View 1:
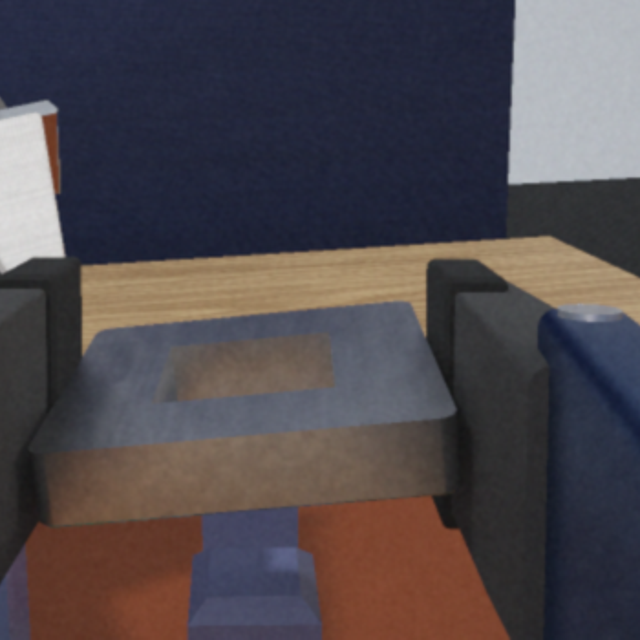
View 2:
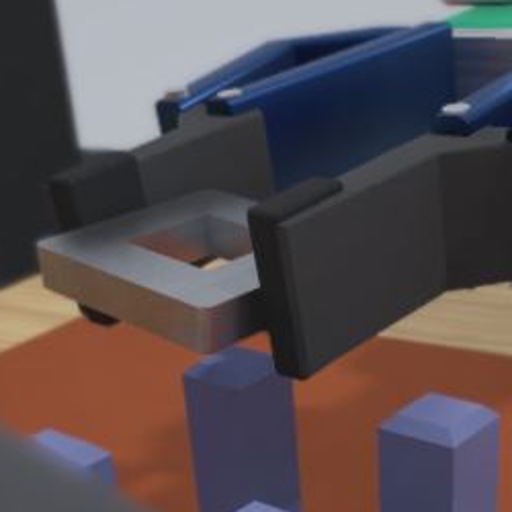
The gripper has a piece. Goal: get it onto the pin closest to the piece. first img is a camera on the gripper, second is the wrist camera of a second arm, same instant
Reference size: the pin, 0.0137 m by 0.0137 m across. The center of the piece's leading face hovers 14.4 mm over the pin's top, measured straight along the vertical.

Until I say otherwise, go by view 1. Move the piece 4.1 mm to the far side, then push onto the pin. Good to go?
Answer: No. That move goes the wrong way. Swing the piece's back end 6° right, pivoting on its lower end. Turn it 3° counterclockwise, as seen from its back end. Shift the piece 4.1 mm to the near side. Then slide it straight on.
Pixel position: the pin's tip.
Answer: [253, 571]
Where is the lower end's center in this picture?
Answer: [254, 429]
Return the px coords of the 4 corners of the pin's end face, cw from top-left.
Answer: [209, 548], [296, 547], [301, 595], [207, 596]
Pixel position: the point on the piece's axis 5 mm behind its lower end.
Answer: [249, 386]
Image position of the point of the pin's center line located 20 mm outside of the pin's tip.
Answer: [252, 395]
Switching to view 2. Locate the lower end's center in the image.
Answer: [209, 283]
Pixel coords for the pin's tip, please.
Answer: [235, 358]
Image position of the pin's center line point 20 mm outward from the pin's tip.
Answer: [224, 244]
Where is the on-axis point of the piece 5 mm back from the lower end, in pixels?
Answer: [208, 254]
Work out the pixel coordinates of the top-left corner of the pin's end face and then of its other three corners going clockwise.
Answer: [196, 362], [233, 345], [274, 354], [237, 372]
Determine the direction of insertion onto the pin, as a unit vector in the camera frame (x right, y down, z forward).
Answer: [0.04, 0.87, 0.49]
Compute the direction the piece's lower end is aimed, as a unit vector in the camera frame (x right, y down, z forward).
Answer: [-0.02, 0.82, 0.57]
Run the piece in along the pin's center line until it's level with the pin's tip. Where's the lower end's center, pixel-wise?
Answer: [218, 365]
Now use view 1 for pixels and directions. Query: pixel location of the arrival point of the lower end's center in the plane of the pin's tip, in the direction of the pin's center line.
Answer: [255, 551]
